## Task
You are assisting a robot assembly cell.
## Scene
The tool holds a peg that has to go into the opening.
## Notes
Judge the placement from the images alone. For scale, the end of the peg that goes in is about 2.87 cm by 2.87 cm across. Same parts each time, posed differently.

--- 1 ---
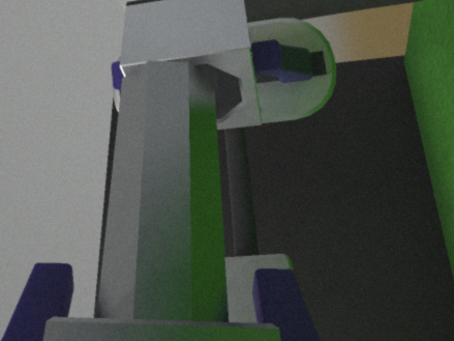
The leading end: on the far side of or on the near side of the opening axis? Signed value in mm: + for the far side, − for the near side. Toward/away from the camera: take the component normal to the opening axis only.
-3.6
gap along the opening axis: 0.2 mm

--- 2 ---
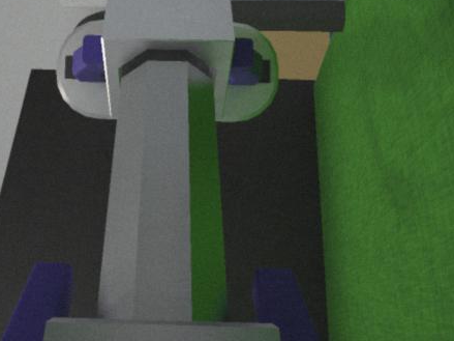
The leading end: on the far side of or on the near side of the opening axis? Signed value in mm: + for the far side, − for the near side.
0.0
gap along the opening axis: 3.5 mm

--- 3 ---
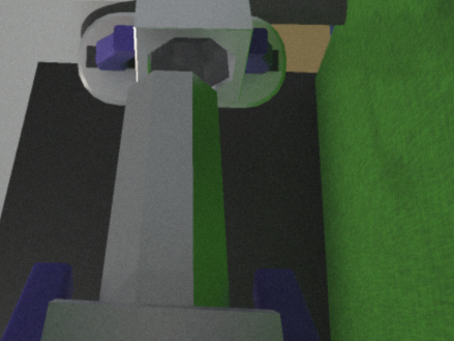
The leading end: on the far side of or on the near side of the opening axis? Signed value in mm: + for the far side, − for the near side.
-4.8
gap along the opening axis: 19.2 mm

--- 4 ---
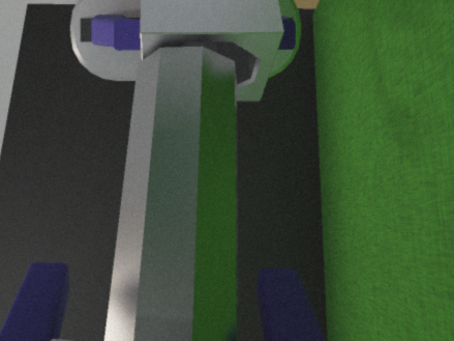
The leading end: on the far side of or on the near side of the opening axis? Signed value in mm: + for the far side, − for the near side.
-2.4
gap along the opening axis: 1.5 mm

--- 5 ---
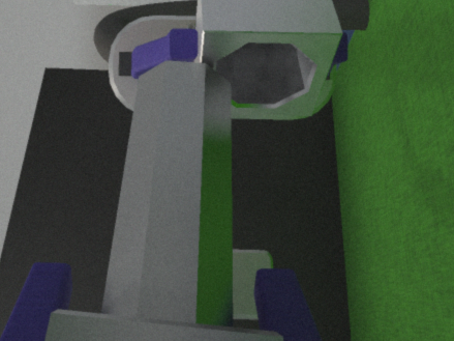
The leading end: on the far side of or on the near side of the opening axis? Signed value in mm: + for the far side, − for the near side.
2.9
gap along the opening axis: 1.1 mm
